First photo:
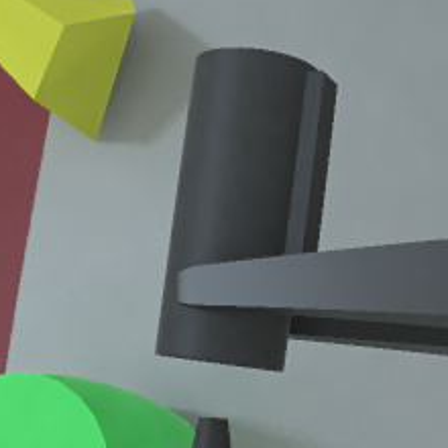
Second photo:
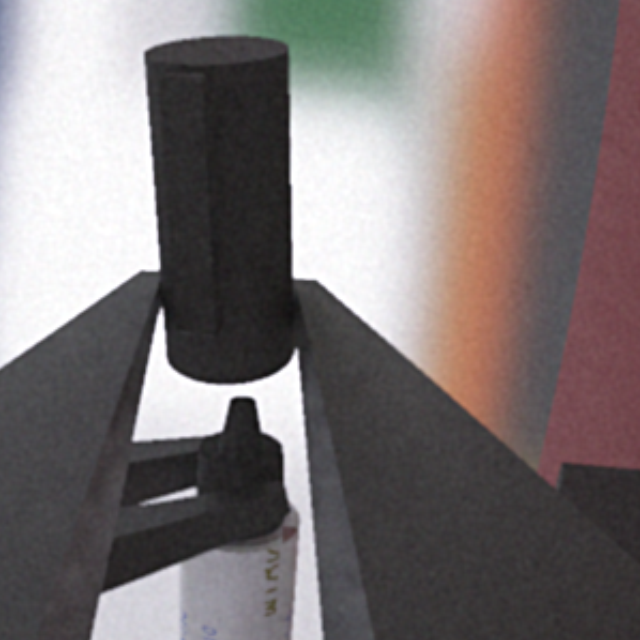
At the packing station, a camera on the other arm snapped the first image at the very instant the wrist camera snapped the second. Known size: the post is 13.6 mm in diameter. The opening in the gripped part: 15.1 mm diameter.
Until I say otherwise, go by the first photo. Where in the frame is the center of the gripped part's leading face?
(219,363)
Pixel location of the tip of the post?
(213,417)
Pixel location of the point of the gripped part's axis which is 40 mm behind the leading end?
(256,83)
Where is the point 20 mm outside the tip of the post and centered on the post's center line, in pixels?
(221,275)
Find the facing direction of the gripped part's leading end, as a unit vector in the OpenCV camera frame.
[-0.13, 0.99, 0.09]
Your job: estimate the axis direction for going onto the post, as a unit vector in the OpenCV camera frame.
[-0.06, 1.00, 0.02]
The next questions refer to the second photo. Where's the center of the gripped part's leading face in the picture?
(230,354)
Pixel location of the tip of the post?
(243,401)
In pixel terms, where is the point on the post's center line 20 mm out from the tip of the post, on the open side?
(246,266)
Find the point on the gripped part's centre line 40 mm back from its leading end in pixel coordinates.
(216,66)
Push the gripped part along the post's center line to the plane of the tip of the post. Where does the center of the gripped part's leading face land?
(229,402)
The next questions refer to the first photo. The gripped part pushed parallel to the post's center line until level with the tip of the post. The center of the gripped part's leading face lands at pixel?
(215,417)
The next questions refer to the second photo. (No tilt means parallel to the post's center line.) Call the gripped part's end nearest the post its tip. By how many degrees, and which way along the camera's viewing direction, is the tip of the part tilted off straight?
5° away from the camera
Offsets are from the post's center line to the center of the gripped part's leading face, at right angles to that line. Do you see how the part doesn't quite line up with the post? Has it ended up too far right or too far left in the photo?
It's ended up too far left.
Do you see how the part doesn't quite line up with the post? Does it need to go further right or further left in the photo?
It needs to go further right.
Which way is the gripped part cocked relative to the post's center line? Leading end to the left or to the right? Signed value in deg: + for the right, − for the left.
3
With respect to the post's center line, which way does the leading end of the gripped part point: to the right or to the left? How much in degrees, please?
Right, 3°
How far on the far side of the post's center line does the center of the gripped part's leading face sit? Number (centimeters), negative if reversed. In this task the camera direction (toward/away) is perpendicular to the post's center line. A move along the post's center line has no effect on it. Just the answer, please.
-0.05
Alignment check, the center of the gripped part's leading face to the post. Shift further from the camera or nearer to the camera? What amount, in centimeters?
Further, 0.05 cm
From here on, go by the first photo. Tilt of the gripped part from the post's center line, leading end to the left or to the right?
Left
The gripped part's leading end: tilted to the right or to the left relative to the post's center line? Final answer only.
Left
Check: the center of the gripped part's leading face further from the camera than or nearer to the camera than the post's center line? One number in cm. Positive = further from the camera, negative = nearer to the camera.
-0.20
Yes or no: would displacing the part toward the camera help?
No
